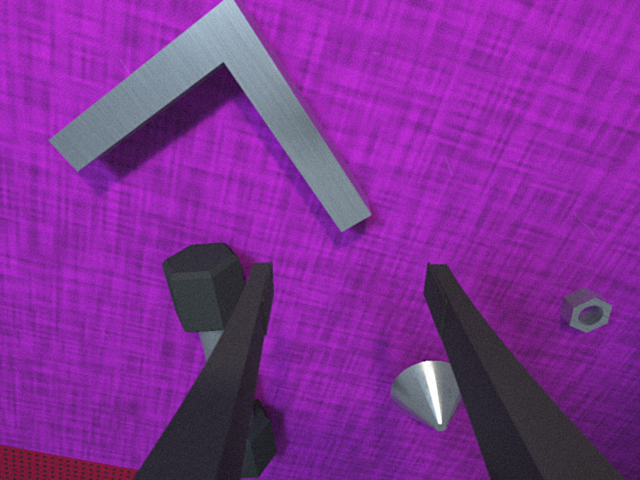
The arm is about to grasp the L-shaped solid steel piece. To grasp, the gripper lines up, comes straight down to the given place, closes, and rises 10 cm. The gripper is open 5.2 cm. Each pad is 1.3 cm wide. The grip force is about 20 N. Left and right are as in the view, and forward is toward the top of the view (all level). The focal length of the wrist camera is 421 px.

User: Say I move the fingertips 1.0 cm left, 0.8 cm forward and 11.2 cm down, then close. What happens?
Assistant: It swings in the fingers, since they grip too far from its center of mass.

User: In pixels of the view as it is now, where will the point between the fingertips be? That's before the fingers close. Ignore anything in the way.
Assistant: (321, 162)

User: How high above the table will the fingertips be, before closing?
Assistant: 1.4 cm

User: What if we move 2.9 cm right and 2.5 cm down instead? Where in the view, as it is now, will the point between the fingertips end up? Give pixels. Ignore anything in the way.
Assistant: (419, 244)

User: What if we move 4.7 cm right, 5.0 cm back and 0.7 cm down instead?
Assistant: (458, 371)

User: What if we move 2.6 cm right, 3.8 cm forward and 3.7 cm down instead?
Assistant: (416, 139)

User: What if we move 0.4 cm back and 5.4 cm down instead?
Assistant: (342, 224)

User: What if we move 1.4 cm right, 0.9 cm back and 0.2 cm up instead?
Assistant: (389, 302)

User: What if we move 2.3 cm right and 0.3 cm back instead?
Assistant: (414, 285)

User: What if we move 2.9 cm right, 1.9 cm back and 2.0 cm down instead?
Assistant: (416, 291)

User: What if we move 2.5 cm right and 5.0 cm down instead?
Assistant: (399, 219)
